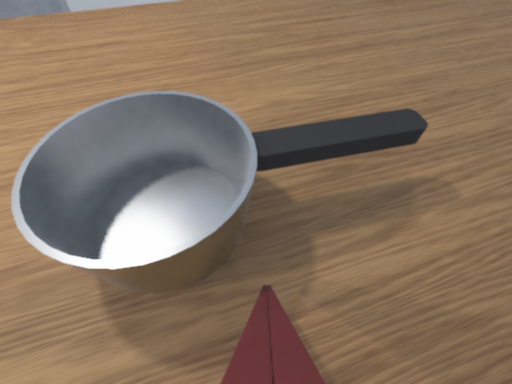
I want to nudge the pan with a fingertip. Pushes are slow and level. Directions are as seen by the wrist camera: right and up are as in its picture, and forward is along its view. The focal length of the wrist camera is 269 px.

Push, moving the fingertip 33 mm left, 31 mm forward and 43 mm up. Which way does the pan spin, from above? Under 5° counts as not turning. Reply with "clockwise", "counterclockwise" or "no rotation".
counterclockwise
